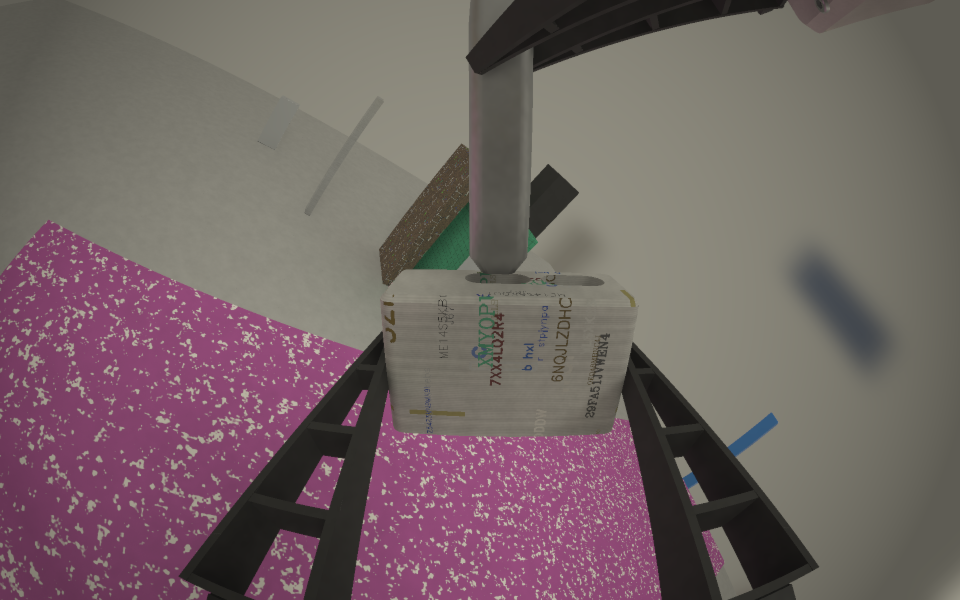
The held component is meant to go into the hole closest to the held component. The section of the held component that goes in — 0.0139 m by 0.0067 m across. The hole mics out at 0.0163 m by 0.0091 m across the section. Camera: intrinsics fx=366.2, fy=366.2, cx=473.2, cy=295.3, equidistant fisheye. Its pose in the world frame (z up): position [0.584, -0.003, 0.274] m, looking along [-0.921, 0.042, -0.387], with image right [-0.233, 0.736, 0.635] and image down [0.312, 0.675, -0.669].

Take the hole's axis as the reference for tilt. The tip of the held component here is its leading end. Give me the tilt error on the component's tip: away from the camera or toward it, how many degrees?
Away from the camera, 7°
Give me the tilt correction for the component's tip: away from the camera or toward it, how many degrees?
Toward the camera, 7°
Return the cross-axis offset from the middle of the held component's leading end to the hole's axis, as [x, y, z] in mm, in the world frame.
[-0.1, 0.0, 0.0]
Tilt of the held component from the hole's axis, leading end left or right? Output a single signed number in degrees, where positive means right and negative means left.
0
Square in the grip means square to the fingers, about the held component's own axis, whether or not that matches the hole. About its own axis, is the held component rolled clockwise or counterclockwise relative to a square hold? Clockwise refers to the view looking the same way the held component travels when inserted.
counterclockwise
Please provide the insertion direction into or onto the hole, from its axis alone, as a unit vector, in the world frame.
[0.00, 0.64, -0.77]
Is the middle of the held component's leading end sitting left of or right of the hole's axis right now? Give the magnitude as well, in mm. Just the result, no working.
0.0 mm
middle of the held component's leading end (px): [498, 271]
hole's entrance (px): [497, 278]
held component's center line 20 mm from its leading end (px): [499, 189]
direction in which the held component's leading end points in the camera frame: [0.00, 0.90, 0.44]
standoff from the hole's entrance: 1.9 mm
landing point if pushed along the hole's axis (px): [497, 278]
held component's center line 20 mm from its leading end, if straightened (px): [500, 188]
